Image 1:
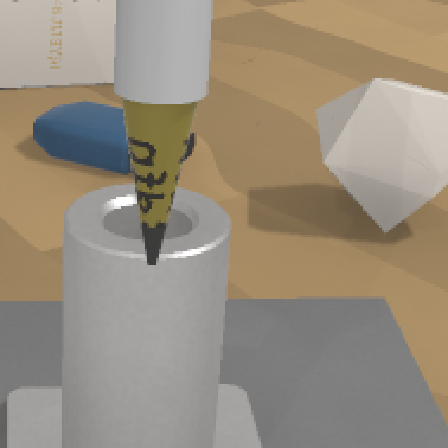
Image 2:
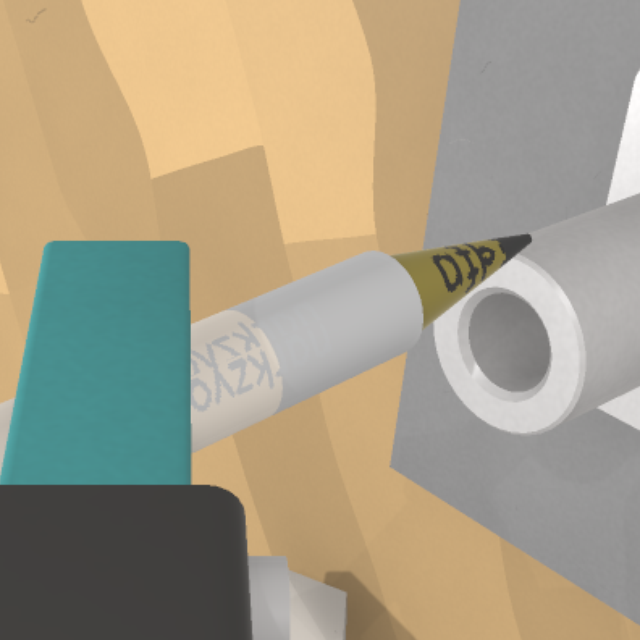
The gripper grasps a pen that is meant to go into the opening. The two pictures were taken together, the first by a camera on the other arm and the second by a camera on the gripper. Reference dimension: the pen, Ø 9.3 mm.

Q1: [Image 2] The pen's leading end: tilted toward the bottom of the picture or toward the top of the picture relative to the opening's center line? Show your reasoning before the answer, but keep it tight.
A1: Leading end at [528, 238]
30 mm back along its center line: [285, 346]
If it were straight, that would be at [289, 325]
The difference has a component of 17.5 px toward the bottom of the picture
At about 12.28 px/mm, that's 17.5 / 12.28 = 1.4 mm
Its back end leans asin(1.4 / 30) = 3° that way, so its leading end points toward the top of the picture
Answer: Up
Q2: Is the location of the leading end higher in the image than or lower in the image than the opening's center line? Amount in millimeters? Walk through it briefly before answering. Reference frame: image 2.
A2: Leading end at [528, 238], opening at [503, 345]
Gap along the axis ≈ 0.2 mm
Pushed straight in, it lands at [529, 238]
Its miss has a component of 89.8 px toward the top of the picture
Scale that way ≈ 10.52 px/mm
Offset = 89.8 / 10.52 = 8.5 mm
Answer: Higher, 8.5 mm
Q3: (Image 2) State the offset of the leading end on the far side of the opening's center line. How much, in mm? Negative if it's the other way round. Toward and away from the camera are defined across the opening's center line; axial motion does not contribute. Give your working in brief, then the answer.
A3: Image 2: leading end at [528, 238], opening at [503, 345]
Image 1: leading end at [151, 264], opening at [147, 216]
Let g be the gap along the axis, d the offset away from image 2's camera, and s the offset downward in image 2
s ≈ -8.5 mm
In image 2 it looks -5.8 mm out along the axis: 0.69 g + 0.72 d + 0.03 s = -5.8
In image 1 it looks 0.7 mm across the axis (right is positive): 0.7 d - 0.72 s = 0.7
Solving: g = 0.0 mm, d = -7.7 mm
Answer: -7.7
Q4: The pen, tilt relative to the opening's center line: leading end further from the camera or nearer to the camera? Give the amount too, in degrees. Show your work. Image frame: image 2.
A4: If it were straight, the pen would be seen about 41° from end-on
It's seen about 44° from end-on
Its back end leans 44 - 41 = 3° further from the camera, so its leading end points nearer to the camera
Answer: Nearer, 3°
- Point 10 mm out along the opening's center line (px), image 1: [151, 134]
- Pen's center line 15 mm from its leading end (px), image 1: [158, 126]
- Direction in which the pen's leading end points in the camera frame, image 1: [-0.05, 0.92, 0.39]
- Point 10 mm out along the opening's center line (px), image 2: [433, 374]
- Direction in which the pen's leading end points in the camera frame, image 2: [0.78, -0.38, 0.49]
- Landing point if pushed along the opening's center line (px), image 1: [151, 265]
